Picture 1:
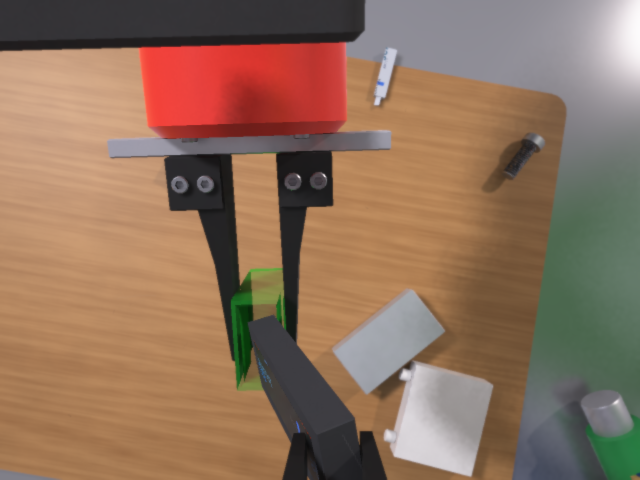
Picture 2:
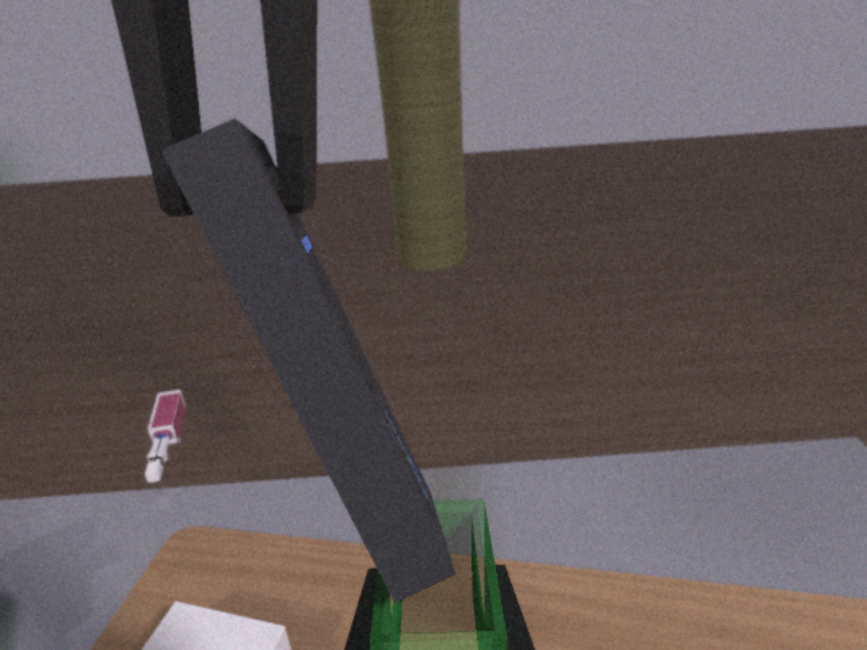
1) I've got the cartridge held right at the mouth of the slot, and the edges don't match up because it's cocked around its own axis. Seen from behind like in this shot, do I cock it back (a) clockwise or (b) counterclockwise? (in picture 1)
a
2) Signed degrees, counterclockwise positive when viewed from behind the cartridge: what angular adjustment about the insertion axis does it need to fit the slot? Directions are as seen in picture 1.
-8
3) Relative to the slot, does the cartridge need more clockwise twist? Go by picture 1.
Yes.
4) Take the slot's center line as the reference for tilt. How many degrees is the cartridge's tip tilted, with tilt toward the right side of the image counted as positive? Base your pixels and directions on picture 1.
-21°
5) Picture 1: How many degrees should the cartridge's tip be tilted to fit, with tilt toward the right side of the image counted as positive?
21°
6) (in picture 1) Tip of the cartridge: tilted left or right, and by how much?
Left by 21°
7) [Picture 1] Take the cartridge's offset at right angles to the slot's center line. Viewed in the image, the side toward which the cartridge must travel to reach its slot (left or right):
Left
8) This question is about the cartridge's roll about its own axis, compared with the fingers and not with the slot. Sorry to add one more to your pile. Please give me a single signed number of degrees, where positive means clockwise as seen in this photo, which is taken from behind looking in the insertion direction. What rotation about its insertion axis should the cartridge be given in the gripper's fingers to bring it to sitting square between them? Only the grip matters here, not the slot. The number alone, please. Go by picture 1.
8
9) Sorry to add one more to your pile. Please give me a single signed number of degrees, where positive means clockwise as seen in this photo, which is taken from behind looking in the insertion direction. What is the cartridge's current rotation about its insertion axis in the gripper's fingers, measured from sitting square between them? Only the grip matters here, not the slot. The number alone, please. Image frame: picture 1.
-8
